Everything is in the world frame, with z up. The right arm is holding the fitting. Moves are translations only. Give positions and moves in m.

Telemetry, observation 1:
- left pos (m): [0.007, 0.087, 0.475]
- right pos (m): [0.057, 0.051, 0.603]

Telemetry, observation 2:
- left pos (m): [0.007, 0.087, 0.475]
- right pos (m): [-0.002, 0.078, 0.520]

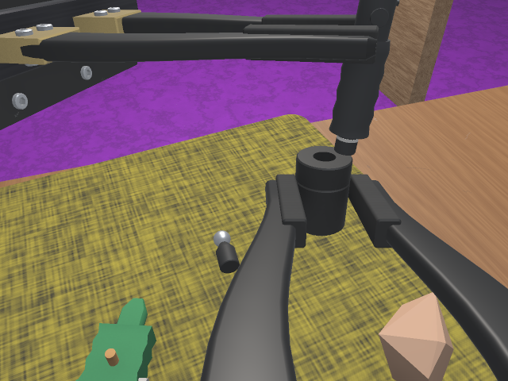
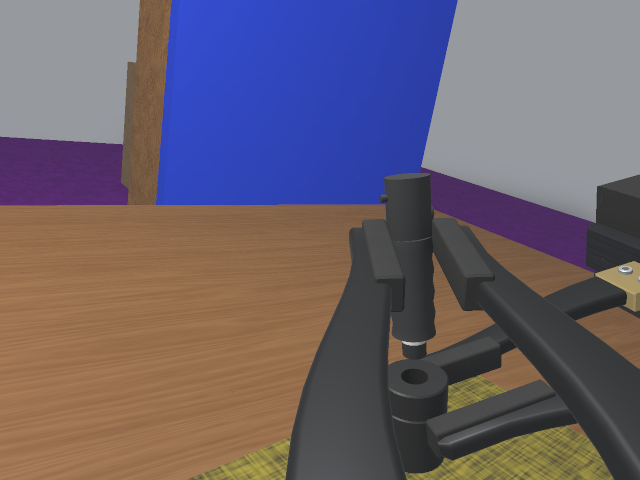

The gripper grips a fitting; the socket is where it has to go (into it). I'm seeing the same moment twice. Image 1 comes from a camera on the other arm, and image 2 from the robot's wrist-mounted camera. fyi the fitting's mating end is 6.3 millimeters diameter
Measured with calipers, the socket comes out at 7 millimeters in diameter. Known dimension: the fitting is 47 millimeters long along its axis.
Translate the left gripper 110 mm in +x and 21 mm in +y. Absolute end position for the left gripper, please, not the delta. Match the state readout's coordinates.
[0.117, 0.108, 0.475]

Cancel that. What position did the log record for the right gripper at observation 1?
[0.057, 0.051, 0.603]
